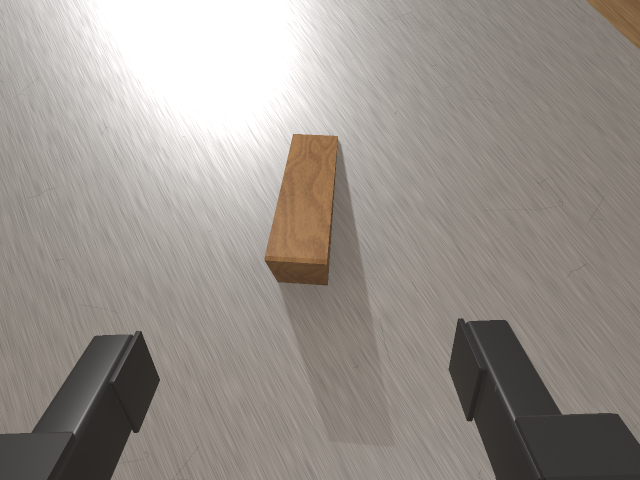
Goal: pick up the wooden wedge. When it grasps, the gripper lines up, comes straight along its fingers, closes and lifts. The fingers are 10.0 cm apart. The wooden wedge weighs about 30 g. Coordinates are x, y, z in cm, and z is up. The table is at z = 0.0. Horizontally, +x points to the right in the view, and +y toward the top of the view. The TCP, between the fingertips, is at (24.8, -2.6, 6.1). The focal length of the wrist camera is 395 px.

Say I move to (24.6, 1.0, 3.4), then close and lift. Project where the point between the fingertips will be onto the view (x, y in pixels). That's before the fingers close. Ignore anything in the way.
(302, 266)

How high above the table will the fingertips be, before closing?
3.4 cm

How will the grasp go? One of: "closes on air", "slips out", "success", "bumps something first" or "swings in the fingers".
success

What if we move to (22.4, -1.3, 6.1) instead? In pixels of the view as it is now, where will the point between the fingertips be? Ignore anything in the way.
(232, 311)

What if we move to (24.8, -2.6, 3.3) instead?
(306, 353)
